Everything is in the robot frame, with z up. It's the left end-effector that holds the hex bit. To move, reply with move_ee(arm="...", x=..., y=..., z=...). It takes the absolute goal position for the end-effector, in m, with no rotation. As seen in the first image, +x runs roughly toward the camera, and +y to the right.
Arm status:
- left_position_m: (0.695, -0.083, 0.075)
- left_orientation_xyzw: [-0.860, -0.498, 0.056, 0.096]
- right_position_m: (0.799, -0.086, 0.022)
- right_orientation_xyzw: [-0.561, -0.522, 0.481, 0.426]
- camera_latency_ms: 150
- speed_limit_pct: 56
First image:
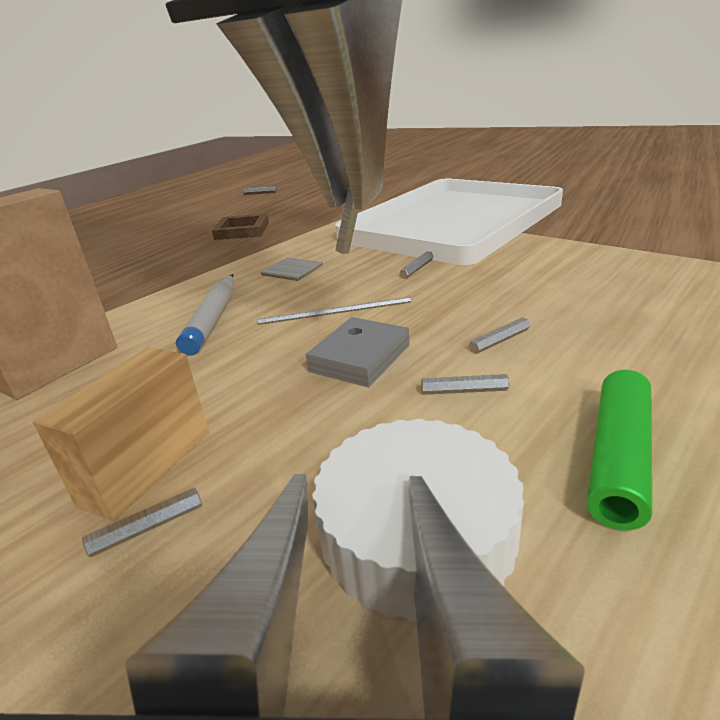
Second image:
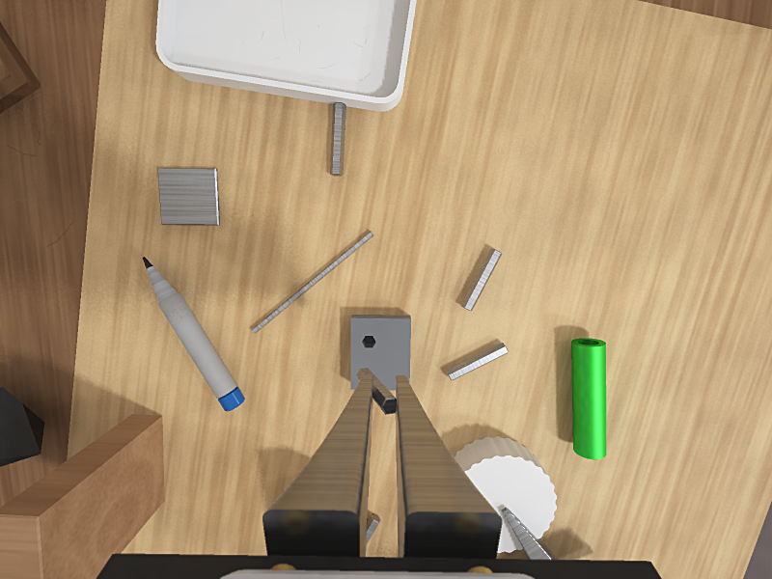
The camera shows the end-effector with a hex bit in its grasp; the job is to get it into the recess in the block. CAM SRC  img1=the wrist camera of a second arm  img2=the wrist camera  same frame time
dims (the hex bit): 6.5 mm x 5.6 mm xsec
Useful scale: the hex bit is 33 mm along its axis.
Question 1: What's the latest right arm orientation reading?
[-0.561, -0.522, 0.481, 0.426]
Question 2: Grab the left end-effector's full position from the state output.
(0.695, -0.083, 0.075)
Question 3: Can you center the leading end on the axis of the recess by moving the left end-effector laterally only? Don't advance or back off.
move_ee(arm="left", x=0.693, y=-0.081, z=0.075)
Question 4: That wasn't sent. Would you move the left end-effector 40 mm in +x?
move_ee(arm="left", x=0.735, y=-0.083, z=0.075)
